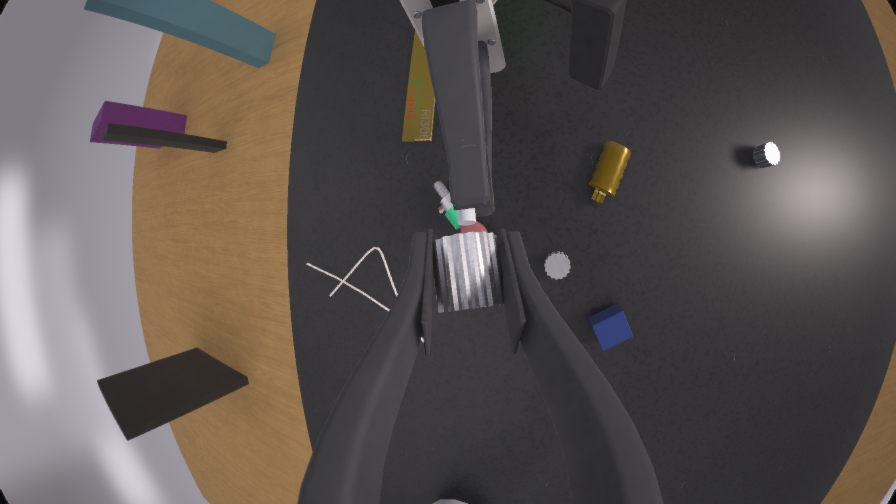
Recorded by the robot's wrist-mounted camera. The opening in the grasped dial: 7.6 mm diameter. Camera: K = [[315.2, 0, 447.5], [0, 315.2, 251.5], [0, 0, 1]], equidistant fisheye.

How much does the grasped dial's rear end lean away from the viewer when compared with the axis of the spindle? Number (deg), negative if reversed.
0.7
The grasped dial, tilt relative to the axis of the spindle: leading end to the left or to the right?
left
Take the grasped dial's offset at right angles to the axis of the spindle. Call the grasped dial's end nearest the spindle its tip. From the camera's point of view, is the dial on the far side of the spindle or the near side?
The near side
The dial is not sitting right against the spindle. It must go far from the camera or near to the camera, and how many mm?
Far from the camera, by 21 mm.
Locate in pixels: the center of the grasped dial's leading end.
(463, 240)
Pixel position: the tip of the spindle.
(467, 222)
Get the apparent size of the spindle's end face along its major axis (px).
18 px
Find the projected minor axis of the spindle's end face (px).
5 px
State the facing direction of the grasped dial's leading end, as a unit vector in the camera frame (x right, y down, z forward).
[-0.12, -0.97, 0.19]
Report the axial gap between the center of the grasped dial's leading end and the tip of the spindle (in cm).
1.2 cm
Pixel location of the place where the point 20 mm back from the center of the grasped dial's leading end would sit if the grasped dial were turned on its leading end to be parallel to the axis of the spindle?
(467, 301)
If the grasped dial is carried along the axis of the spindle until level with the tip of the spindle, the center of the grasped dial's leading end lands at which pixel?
(461, 206)
